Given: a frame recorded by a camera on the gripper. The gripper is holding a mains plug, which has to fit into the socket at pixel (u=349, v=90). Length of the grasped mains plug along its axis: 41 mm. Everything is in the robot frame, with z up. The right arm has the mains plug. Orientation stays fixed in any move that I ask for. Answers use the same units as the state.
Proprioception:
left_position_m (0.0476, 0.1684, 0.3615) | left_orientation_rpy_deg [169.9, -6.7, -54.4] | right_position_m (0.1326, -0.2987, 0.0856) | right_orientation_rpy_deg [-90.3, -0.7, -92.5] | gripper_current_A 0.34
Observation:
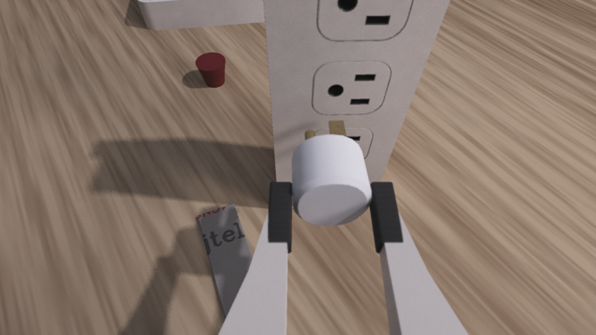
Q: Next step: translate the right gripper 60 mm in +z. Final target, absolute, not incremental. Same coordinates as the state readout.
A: (0.1326, -0.2987, 0.1456)
